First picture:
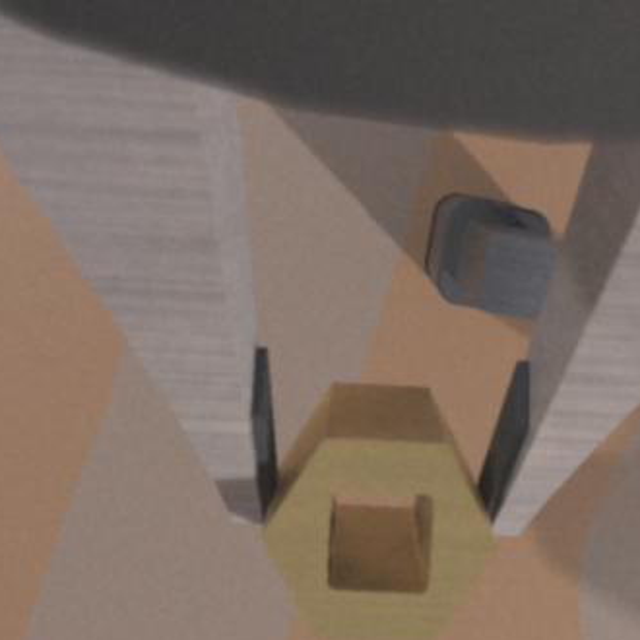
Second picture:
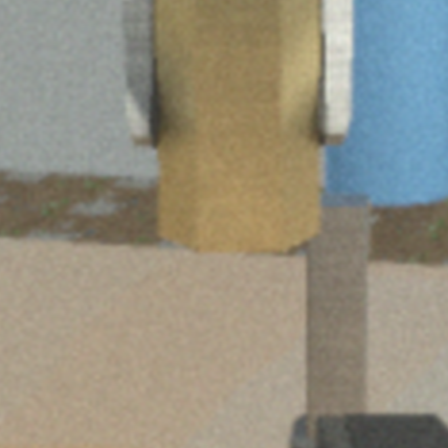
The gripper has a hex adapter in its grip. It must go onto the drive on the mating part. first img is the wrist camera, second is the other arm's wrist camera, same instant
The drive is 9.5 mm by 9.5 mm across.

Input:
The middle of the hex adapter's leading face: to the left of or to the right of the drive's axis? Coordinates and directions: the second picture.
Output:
left

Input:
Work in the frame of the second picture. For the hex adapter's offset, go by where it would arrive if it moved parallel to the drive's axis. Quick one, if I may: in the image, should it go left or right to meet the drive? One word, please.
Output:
right

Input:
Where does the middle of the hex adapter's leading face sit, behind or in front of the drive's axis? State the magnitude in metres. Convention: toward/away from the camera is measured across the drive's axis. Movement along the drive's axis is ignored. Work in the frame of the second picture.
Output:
in front, 0.0243 m

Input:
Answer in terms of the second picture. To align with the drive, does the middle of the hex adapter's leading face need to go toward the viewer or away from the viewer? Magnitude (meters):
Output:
away, 0.0243 m

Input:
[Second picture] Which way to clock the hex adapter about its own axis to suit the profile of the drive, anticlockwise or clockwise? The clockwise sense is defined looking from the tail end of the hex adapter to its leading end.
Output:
clockwise

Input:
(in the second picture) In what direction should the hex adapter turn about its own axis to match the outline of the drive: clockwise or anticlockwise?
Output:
clockwise
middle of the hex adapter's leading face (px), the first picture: (376, 466)
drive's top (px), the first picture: (522, 277)
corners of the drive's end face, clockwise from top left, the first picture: (490, 230), (569, 244), (554, 323), (475, 310)
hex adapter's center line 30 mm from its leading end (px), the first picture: (379, 524)
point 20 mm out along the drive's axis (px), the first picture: (542, 291)
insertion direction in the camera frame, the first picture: [-0.03, -0.21, 0.98]
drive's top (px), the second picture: (338, 199)
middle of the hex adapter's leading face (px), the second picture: (239, 236)
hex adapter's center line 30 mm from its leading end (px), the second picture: (237, 30)
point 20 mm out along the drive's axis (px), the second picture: (338, 75)
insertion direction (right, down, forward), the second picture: [0.02, 0.98, 0.18]
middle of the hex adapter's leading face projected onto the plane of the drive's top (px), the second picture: (239, 237)
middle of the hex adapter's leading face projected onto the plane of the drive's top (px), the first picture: (376, 465)

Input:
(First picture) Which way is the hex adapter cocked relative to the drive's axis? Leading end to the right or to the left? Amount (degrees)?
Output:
0.0°
